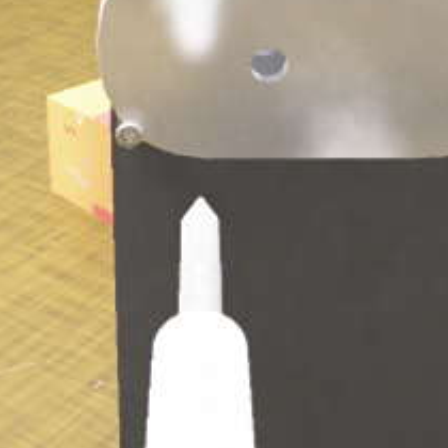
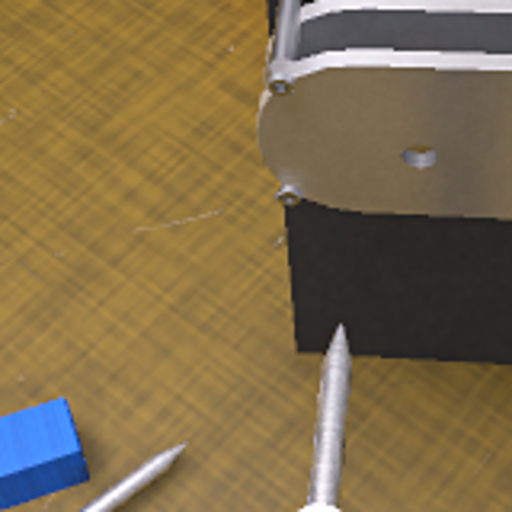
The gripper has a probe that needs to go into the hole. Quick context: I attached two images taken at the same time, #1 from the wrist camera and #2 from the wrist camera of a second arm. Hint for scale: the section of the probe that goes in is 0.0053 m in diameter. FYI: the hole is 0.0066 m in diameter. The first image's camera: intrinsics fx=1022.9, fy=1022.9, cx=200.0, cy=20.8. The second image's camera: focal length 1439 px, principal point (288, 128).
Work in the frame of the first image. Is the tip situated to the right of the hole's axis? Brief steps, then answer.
Tip at (200, 200), hole at (269, 65)
Gap along the axis ≈ 32.1 mm
Pushed straight in, it lands at (198, 114)
Its miss has a component of 75.8 px to the left
Scale that way ≈ 5.6 px/mm
Offset = 75.8 / 5.6 = 13.5 mm
So: No
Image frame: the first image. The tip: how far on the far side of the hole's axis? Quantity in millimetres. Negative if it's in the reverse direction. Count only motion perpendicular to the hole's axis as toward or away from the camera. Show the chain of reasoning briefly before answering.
The first image: tip at (200, 200), hole at (269, 65)
The second image: tip at (341, 326), hole at (419, 156)
Let g be the gap along the axis, d the offset away from the first image's camera, and s the offset to the right in the first image
s ≈ -13.5 mm
In the first image it looks 17.6 mm out along the axis: 0.36 g + 0.93 d + 0.1 s = 17.6
In the second image it looks 30.9 mm out along the axis: 0.77 g + 0.63 d - 0.08 s = 30.9
Solving: g = 32.3 mm, d = 7.9 mm
So: 7.9
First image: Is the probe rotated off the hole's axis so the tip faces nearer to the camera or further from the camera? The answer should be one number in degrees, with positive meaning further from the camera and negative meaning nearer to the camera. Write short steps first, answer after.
If it were straight, the probe would be seen about 28° from end-on
It's seen about 26° from end-on
Its tail end leans 28 - 26 = 2° nearer to the camera, so its tip points further from the camera
So: 2
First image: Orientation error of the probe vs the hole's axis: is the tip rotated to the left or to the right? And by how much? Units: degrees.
0°
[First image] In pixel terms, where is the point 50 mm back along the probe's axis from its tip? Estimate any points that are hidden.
(200, 418)
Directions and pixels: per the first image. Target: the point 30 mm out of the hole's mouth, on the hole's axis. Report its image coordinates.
(284, 136)
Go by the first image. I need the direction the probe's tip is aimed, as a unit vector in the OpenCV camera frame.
[0.00, -0.28, 0.96]
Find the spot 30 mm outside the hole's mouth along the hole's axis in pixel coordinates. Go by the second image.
(413, 290)
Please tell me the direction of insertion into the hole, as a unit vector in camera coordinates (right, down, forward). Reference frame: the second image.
[0.10, -0.76, 0.64]
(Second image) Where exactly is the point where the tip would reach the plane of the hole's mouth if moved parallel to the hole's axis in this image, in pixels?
(353, 184)
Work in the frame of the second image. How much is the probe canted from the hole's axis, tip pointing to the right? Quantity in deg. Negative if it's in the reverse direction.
1
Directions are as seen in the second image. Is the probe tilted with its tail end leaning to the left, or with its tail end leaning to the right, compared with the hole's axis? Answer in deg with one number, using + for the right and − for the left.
-1
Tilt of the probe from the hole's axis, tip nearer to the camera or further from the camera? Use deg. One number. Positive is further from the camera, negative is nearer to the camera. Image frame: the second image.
2
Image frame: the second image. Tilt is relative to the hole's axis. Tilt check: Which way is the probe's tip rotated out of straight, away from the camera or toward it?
The tip is rotated 2° away from the camera.
